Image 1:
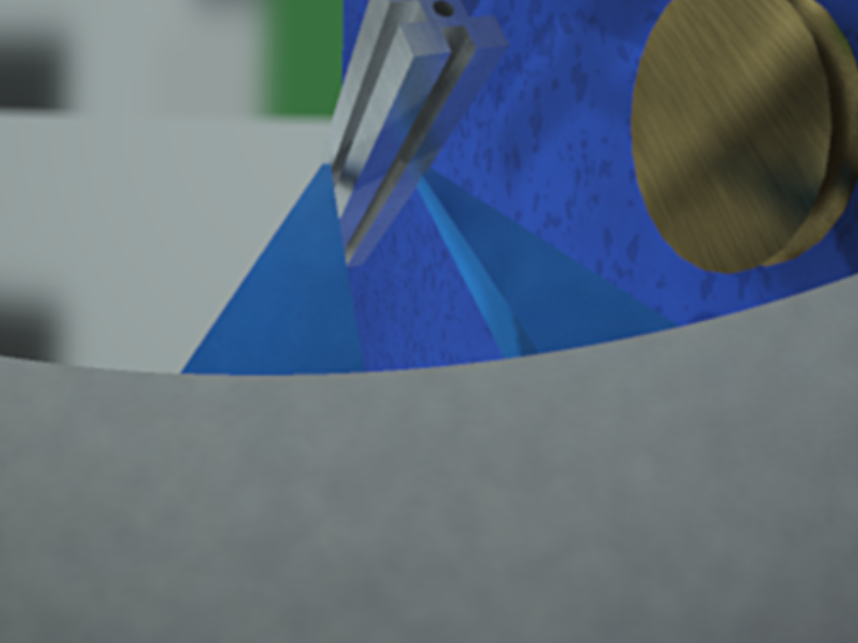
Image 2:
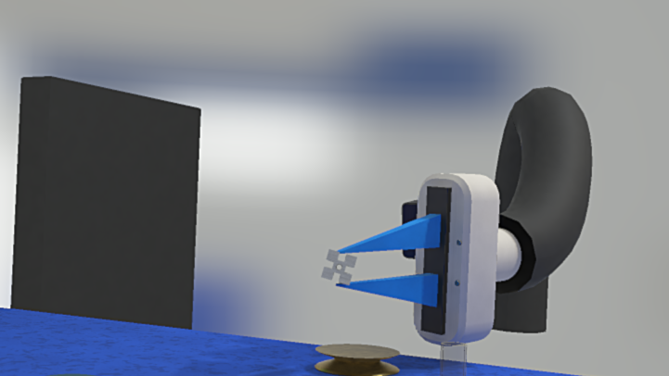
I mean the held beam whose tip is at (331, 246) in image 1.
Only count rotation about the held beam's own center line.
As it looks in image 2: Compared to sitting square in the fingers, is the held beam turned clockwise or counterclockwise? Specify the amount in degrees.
clockwise, 14°
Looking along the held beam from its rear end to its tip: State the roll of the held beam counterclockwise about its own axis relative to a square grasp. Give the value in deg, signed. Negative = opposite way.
14
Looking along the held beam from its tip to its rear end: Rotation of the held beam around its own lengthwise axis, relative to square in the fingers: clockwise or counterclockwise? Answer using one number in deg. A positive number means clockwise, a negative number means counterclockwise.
14
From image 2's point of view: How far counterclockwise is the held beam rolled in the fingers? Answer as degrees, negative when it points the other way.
-14
